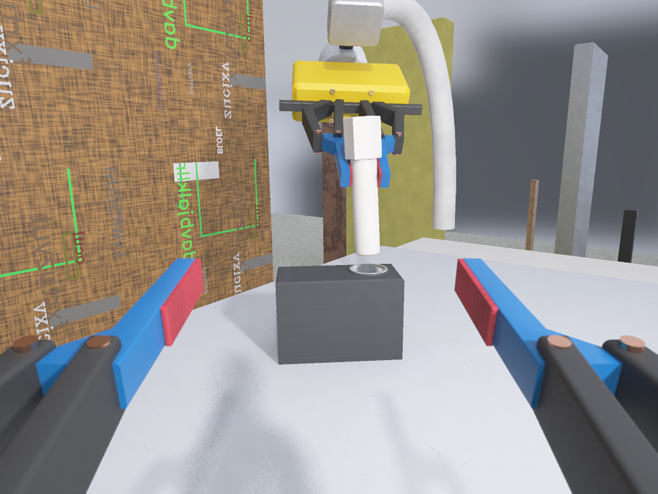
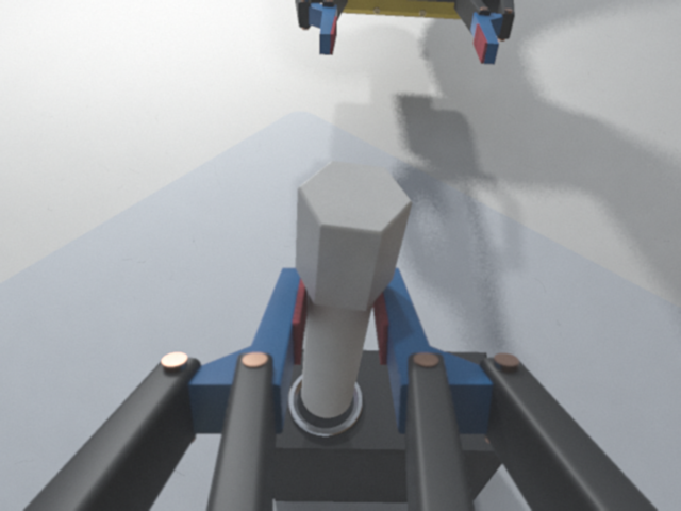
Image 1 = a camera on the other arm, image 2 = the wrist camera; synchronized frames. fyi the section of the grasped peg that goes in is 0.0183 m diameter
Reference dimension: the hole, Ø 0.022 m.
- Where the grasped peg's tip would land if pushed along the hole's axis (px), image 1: (367, 267)
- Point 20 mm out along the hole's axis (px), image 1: (368, 241)
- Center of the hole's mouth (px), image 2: (325, 398)
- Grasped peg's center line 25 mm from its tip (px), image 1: (366, 219)
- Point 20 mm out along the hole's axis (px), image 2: (326, 373)

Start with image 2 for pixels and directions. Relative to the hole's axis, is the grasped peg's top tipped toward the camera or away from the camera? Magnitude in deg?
0°

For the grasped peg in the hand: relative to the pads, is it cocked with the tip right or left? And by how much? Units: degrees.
5° left
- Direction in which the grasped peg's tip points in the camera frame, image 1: [0.06, 0.97, 0.23]
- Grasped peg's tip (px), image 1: (367, 252)
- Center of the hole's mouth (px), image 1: (368, 268)

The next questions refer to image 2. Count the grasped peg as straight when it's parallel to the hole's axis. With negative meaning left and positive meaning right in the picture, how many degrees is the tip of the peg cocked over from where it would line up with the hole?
-3°

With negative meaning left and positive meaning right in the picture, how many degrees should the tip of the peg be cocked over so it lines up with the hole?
3°
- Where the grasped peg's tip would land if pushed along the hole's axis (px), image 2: (326, 407)
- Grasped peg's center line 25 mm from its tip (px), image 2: (331, 359)

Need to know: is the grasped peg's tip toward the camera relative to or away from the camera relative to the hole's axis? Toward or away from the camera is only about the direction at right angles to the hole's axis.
Toward

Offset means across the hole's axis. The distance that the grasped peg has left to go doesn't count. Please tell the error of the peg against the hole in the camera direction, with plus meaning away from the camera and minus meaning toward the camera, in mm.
-3.5 mm
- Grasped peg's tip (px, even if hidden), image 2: (326, 394)

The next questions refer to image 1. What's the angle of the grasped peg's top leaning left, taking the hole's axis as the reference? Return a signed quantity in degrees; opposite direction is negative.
3

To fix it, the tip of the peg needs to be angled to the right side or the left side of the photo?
It needs to be angled to the left side.
